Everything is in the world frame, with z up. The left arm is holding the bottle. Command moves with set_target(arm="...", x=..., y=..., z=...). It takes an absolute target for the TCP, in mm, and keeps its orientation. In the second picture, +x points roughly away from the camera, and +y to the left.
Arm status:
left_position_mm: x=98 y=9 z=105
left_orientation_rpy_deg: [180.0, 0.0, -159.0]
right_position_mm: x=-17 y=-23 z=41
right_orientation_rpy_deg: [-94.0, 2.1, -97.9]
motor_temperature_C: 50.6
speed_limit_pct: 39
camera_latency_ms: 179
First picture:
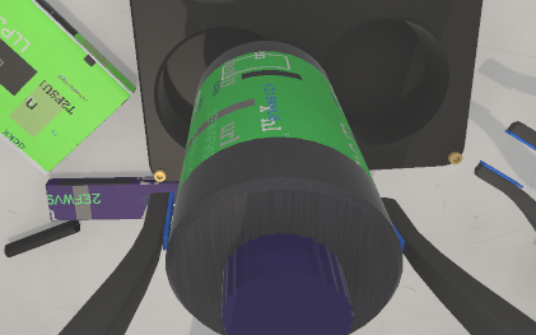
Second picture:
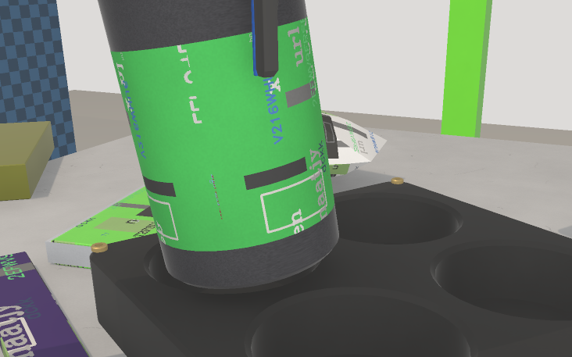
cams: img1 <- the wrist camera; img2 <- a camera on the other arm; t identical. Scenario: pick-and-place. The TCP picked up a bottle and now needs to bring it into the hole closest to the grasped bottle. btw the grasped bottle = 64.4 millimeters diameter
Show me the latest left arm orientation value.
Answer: [180.0, 0.0, -159.0]
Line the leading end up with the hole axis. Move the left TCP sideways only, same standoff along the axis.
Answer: set_target(arm="left", x=115, y=16, z=105)
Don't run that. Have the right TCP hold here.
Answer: set_target(arm="right", x=-17, y=-23, z=41)
